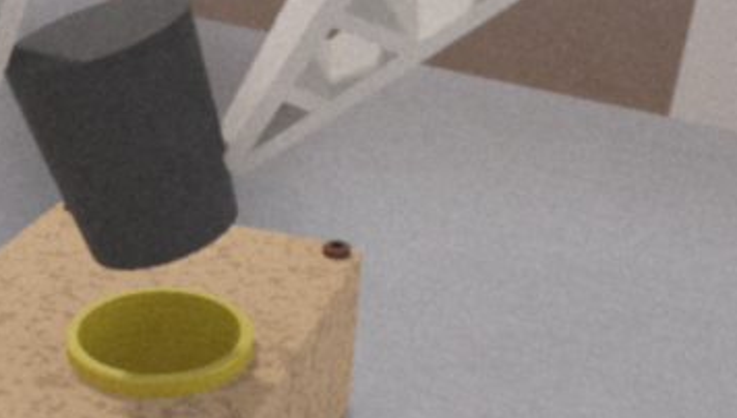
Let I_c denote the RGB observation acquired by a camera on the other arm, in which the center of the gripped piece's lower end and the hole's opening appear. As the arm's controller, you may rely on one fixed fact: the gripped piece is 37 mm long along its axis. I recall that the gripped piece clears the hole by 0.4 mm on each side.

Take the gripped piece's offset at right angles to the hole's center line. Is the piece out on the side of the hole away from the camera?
No
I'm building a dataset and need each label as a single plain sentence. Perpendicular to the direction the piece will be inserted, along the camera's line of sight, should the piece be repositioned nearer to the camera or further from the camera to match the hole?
It should be repositioned further from the camera.
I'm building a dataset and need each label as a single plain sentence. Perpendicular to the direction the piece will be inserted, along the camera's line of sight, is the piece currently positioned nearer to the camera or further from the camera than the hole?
It is positioned nearer to the camera.
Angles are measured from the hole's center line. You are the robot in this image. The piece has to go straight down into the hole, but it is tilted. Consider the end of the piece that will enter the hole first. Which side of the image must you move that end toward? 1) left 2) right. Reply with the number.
1
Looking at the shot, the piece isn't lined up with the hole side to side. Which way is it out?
Right
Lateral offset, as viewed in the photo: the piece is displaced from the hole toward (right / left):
Right
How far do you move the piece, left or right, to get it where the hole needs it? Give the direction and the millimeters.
1.4 mm left
